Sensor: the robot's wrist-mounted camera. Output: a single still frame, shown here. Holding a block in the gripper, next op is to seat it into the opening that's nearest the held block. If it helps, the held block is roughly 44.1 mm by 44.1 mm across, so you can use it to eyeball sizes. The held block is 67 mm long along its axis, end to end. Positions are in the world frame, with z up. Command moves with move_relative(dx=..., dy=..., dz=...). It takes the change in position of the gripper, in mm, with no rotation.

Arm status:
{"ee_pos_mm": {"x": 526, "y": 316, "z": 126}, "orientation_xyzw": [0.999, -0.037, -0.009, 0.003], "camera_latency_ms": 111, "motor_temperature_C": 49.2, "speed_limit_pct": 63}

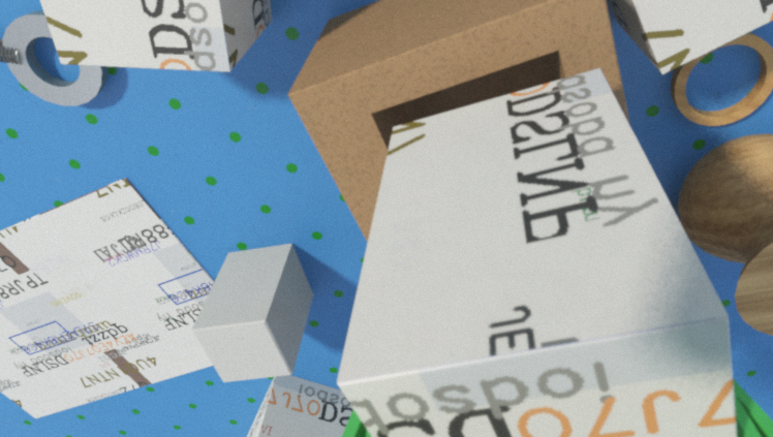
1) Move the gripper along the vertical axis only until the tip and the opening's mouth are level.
move_relative(dx=0, dy=0, dz=-12)

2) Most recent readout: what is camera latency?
111 ms

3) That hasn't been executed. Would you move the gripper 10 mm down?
move_relative(dx=0, dy=0, dz=-10)
